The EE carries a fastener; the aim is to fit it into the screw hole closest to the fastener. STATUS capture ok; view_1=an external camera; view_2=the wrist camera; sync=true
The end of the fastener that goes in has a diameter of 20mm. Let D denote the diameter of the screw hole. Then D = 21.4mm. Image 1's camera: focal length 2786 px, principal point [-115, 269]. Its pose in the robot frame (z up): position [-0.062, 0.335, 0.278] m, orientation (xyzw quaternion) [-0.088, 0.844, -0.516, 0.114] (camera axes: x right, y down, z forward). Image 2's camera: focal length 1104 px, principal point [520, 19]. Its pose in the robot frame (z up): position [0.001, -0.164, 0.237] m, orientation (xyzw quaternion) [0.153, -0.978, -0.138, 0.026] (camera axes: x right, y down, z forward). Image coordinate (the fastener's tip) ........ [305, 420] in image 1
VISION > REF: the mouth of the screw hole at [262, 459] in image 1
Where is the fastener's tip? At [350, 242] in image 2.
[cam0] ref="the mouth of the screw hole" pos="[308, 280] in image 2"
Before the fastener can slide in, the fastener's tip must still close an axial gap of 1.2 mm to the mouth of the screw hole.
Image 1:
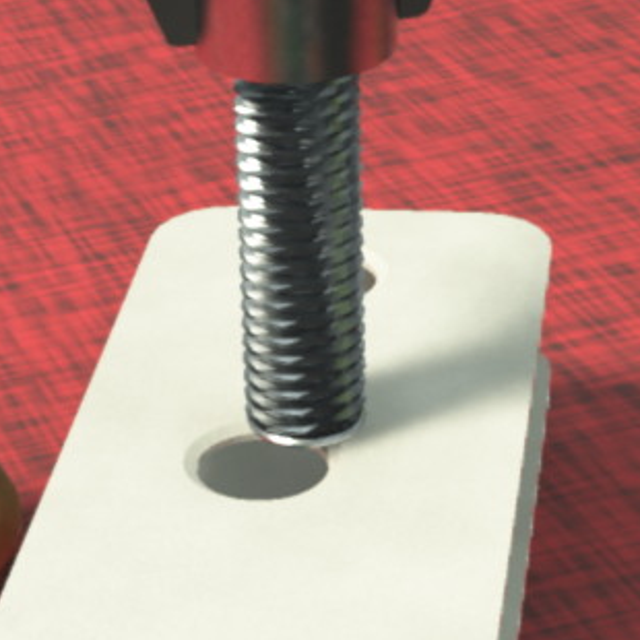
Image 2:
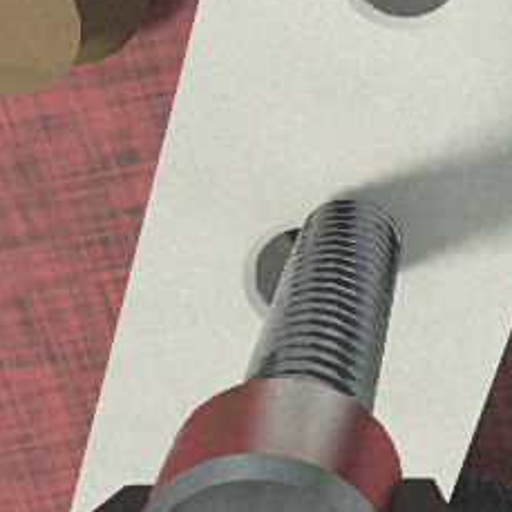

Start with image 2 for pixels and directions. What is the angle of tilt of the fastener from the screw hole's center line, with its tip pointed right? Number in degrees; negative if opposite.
-1
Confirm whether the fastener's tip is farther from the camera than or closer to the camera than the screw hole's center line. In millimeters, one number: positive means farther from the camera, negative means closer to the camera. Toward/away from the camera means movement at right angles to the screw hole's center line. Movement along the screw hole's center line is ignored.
-11.1
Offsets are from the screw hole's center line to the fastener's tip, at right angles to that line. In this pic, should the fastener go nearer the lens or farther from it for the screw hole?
Farther
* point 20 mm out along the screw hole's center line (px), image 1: [256, 350]
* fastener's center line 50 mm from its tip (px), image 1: [298, 141]
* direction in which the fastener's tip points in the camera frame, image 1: [0.09, 0.89, 0.44]
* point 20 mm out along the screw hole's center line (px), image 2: [288, 337]
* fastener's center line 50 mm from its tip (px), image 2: [306, 403]
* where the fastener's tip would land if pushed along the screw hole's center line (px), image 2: [351, 239]
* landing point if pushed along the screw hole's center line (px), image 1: [306, 426]
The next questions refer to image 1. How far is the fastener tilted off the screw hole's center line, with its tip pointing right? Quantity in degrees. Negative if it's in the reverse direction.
-1
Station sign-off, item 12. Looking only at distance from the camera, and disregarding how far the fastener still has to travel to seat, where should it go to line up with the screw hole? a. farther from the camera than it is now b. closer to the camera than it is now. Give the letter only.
b
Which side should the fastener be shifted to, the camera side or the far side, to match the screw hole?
The camera side, 9.9 mm.
